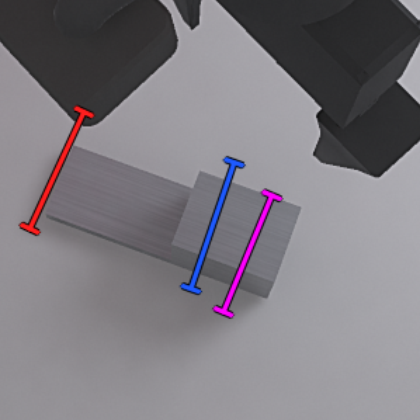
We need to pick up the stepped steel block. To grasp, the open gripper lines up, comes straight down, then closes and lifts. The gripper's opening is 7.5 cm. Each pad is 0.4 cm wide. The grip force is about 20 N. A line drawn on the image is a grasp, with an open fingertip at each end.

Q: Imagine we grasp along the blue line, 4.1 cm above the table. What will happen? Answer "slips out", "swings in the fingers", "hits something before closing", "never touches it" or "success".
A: success
